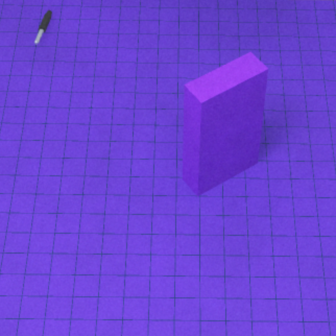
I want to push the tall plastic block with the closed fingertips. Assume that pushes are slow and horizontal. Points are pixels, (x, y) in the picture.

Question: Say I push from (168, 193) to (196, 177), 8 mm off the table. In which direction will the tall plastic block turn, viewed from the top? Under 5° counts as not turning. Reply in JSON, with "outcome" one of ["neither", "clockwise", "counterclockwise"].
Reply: {"outcome": "neither"}

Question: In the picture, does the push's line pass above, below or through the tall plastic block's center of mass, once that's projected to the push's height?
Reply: Through it

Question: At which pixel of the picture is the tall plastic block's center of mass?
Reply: (223, 126)

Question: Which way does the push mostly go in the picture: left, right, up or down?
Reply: right
